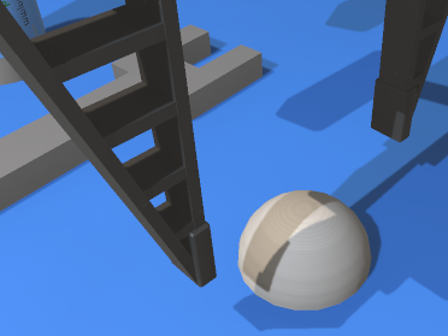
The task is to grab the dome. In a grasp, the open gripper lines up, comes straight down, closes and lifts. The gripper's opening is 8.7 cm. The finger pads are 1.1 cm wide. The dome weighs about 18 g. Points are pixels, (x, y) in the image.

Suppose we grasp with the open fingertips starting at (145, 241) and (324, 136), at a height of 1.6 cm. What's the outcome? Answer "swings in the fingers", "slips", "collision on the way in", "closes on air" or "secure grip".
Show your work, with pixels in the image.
Way in: clear.
Between the pads: nothing. They close 0.8 cm to the side of it.
Answer: closes on air
